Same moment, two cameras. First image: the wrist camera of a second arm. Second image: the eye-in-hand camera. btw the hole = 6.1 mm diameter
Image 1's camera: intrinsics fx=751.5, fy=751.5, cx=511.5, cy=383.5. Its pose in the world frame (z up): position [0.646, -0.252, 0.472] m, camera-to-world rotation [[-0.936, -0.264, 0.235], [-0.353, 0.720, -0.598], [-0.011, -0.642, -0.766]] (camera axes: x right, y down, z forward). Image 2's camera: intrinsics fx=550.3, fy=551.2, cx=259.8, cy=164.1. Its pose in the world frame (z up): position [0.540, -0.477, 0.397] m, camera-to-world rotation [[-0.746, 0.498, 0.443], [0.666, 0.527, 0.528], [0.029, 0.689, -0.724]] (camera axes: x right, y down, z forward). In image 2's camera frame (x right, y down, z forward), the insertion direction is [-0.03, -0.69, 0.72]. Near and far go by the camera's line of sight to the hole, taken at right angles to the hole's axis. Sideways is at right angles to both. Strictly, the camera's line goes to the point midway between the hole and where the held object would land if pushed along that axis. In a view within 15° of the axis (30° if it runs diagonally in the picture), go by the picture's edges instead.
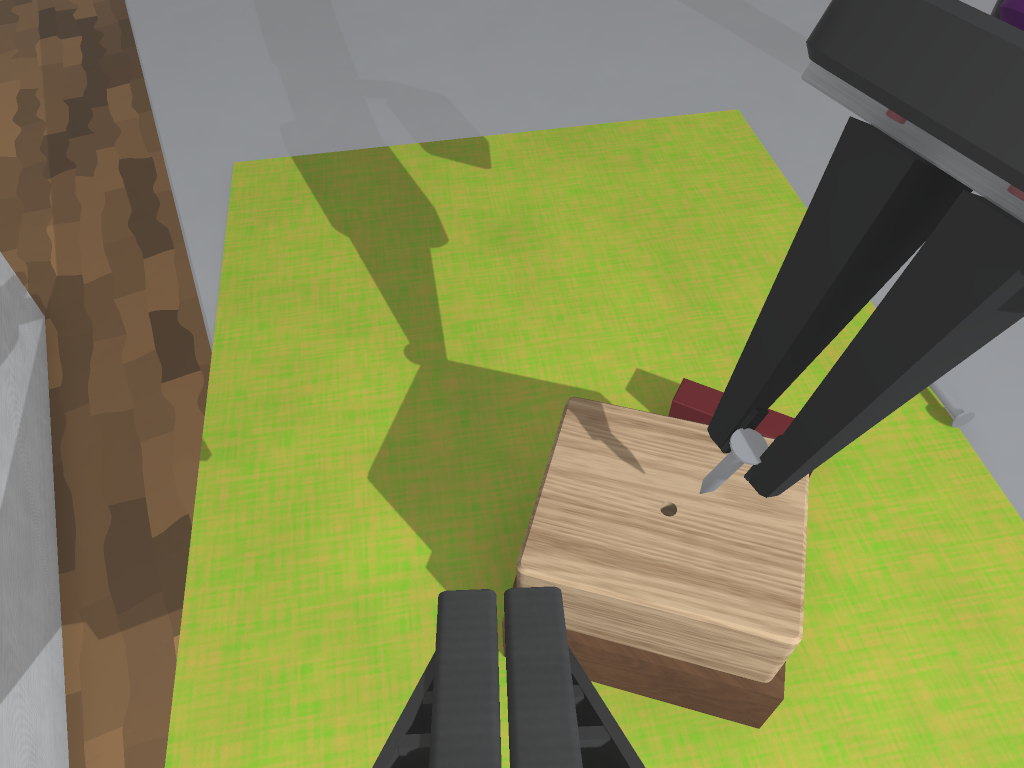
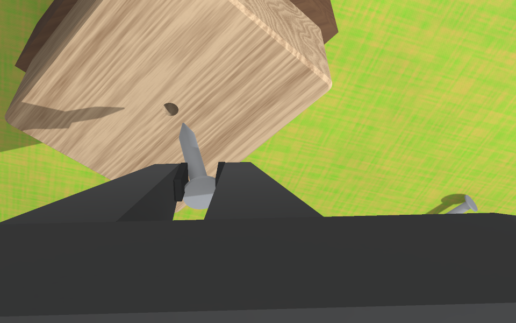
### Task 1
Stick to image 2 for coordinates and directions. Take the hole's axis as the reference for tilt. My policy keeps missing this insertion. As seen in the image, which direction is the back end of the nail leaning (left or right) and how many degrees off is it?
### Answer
Right, 12 degrees
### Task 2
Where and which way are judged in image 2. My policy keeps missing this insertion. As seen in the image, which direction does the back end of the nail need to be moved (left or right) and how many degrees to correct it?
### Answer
Left, 12 degrees
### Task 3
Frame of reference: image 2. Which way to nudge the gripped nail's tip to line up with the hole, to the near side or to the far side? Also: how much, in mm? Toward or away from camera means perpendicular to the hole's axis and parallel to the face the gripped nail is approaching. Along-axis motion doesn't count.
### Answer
Far side, 7 mm
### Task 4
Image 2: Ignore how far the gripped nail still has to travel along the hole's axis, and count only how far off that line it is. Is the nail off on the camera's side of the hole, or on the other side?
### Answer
the camera's side
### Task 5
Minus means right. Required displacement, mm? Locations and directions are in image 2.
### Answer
5 mm
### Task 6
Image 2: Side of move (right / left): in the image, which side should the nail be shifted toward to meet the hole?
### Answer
Left
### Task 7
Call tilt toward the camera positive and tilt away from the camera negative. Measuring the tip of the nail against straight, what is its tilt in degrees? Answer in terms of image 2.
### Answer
-8°
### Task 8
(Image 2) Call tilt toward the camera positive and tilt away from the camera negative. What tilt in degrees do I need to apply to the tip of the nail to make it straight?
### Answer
+8°
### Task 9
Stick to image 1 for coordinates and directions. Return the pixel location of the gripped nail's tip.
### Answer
[700, 493]
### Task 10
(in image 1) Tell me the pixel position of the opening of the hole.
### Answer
[668, 508]
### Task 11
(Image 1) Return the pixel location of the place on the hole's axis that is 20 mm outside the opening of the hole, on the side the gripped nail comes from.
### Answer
[677, 478]
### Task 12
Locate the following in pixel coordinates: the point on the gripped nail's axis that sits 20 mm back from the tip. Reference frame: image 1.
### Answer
[725, 469]
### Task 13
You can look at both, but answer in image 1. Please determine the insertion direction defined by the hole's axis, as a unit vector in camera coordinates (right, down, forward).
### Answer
[0.01, 0.64, 0.77]
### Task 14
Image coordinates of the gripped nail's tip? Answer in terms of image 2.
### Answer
[183, 123]
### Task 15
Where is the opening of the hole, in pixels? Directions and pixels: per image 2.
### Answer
[170, 109]
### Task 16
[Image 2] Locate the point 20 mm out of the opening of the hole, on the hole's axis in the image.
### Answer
[165, 145]
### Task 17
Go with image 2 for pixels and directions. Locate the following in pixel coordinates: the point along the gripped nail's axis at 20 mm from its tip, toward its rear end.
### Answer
[192, 157]
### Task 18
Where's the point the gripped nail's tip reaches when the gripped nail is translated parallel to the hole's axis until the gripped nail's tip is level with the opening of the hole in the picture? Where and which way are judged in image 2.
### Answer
[186, 96]
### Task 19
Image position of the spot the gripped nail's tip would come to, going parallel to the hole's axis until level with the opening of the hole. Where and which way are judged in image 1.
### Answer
[692, 516]
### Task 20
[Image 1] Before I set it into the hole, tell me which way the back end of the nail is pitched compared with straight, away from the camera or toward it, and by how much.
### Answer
Toward the camera by 4°
